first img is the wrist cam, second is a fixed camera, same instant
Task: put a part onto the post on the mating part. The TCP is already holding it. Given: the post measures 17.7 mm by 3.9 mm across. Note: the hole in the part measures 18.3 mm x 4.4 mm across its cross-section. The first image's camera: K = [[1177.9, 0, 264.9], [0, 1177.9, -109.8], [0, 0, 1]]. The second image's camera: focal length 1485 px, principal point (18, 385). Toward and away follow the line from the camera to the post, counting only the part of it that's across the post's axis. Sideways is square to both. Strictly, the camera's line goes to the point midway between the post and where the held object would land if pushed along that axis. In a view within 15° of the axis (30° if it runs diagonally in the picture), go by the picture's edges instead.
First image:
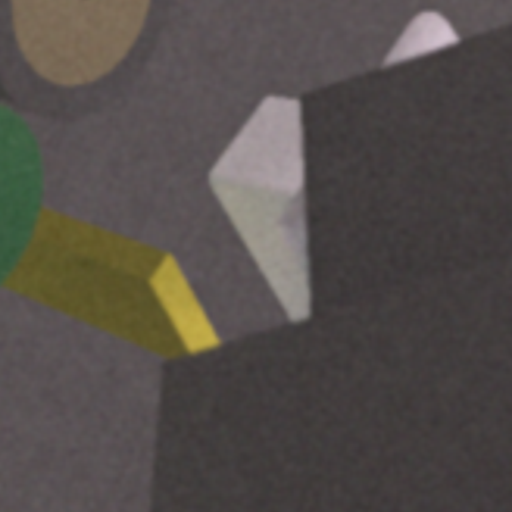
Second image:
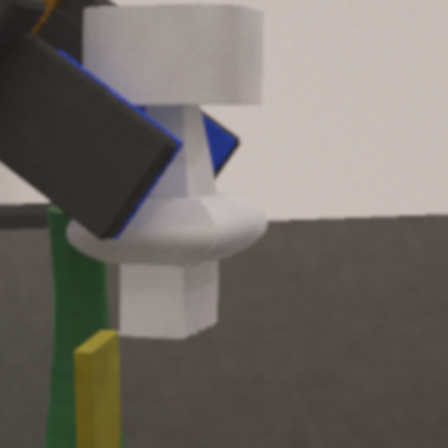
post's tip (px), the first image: (187, 315)
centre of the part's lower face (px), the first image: (282, 214)
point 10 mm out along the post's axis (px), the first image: (257, 343)
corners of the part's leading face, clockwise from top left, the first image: (267, 92), (350, 246), (297, 332), (204, 177)
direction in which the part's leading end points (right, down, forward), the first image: [-0.76, 0.00, 0.65]
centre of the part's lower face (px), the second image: (169, 329)
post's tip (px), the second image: (96, 341)
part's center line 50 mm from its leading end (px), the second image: (174, 84)
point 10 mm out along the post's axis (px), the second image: (95, 295)
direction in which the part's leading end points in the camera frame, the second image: [0.00, 0.98, 0.17]
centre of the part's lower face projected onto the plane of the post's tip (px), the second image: (169, 345)
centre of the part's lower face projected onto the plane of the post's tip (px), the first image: (259, 207)

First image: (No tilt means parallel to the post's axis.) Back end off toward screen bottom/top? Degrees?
Toward screen top, 3°

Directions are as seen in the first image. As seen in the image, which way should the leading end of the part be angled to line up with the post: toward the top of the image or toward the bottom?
top

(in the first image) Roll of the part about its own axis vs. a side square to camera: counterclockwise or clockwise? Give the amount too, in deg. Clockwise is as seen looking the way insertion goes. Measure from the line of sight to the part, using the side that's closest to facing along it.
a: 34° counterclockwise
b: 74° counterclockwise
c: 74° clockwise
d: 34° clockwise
d

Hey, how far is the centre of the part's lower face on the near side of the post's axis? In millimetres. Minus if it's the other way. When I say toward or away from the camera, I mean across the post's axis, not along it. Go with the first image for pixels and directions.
-7

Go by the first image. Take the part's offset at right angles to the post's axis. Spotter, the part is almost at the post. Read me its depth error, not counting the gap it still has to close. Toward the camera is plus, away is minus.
-7 mm

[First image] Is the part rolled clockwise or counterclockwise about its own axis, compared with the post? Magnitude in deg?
clockwise, 1°

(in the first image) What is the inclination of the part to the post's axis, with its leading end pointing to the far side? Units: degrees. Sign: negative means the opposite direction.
7

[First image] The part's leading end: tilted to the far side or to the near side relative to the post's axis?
far side

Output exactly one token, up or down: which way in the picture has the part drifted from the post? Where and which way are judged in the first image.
up

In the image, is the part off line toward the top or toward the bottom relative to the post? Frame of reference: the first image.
Toward the top
